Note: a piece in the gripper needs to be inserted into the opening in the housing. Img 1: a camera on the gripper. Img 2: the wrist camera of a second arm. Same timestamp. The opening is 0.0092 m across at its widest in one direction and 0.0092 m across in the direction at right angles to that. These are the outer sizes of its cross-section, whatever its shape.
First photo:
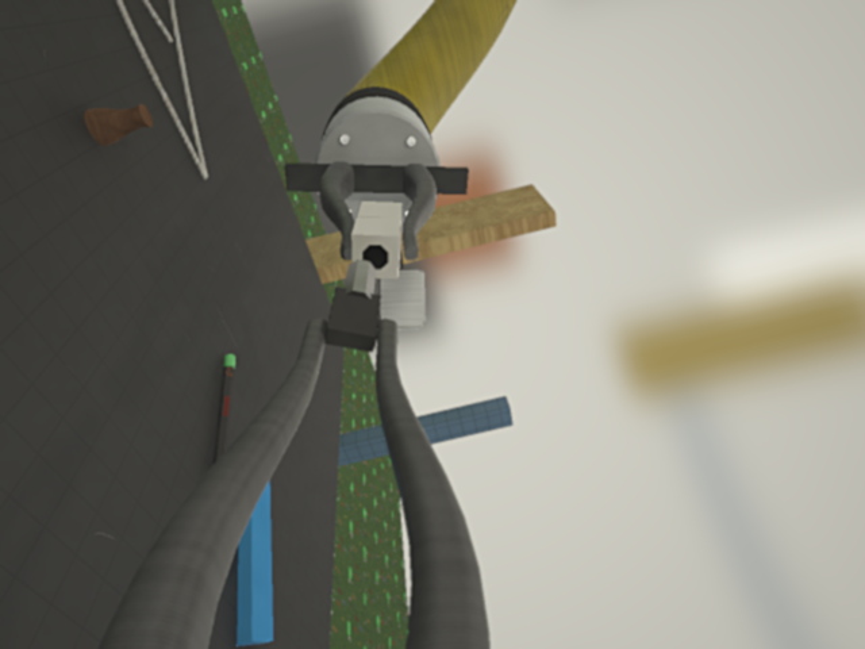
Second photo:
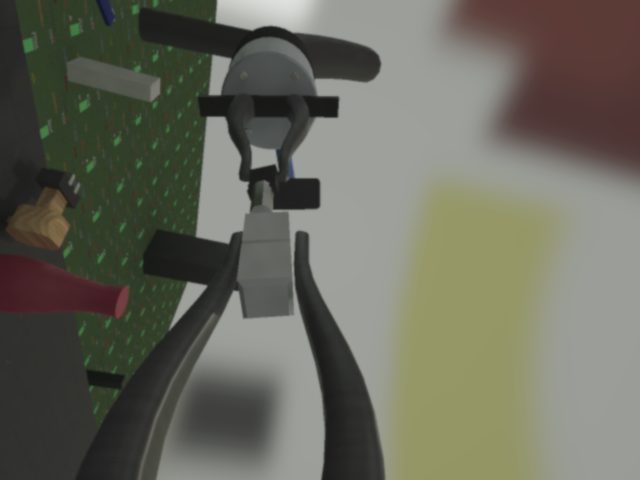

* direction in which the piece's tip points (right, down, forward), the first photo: [-0.04, -0.56, 0.83]
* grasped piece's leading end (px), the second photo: (261, 213)

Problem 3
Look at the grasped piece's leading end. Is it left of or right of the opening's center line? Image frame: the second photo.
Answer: left

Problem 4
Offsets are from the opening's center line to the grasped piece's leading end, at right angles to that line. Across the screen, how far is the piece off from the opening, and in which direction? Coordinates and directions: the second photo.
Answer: 3.3 mm to the left
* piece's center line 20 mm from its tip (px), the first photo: (356, 304)
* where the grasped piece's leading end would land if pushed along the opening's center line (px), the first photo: (365, 254)

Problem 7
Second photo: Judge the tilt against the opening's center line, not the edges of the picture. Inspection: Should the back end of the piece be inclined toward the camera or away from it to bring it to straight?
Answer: The back end should be inclined 3° away from the camera.

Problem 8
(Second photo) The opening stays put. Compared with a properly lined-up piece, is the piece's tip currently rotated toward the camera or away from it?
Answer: The tip is rotated 3° away from the camera.
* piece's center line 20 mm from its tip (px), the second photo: (263, 189)
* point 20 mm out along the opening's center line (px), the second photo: (269, 204)
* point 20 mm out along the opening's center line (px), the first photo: (370, 282)
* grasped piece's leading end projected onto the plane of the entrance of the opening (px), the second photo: (259, 233)
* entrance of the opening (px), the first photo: (375, 257)
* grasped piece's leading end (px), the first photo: (361, 271)

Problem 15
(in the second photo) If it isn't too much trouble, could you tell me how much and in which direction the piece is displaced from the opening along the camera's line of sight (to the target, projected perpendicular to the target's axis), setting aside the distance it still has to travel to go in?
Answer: 1.4 mm away from the camera

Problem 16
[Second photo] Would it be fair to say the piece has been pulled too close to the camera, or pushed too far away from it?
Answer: pushed
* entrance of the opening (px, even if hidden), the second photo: (268, 230)

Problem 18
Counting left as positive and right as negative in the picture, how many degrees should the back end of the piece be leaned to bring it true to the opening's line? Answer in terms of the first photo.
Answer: 2°

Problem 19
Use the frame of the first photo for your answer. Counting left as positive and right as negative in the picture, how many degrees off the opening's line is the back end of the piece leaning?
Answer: -2°
